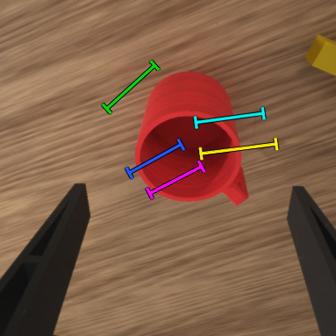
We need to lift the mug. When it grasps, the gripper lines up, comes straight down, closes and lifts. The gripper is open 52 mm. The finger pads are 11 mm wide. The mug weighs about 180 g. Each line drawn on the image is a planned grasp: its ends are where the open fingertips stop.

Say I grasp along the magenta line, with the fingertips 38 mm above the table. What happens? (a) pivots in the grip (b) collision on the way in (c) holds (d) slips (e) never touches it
b
